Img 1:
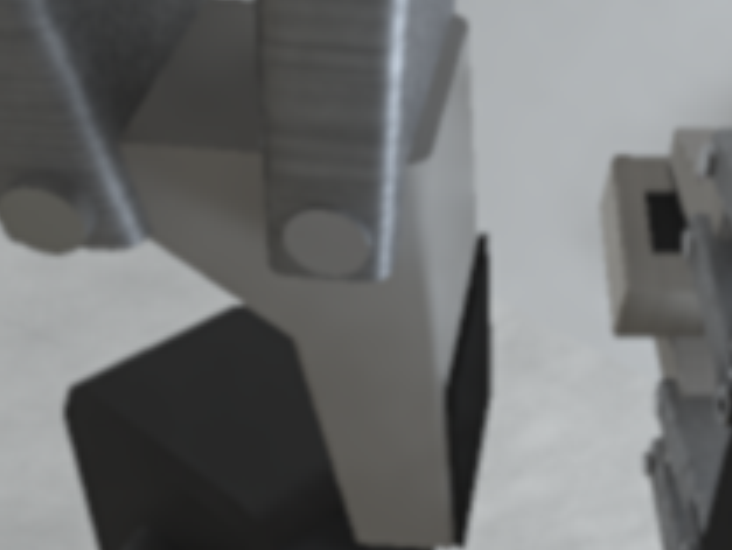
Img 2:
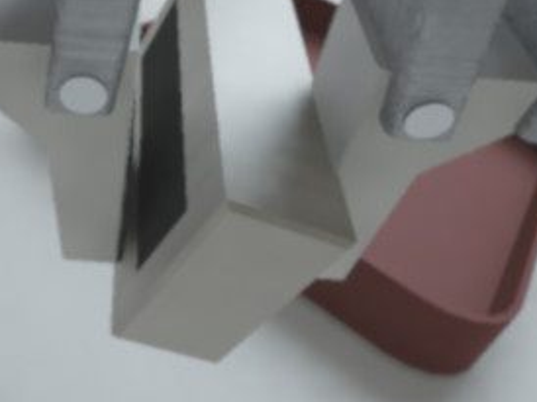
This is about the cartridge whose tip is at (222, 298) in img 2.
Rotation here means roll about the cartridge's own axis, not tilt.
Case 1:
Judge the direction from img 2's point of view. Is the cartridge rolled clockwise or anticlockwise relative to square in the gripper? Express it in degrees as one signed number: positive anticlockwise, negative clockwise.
-20

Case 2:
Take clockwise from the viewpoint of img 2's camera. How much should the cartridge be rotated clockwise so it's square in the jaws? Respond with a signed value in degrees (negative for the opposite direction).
-20

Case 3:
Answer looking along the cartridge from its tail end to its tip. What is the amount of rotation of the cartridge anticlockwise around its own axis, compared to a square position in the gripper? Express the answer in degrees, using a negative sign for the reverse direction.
20

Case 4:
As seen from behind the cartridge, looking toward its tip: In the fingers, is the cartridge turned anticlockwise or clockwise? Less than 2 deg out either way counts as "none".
Anticlockwise
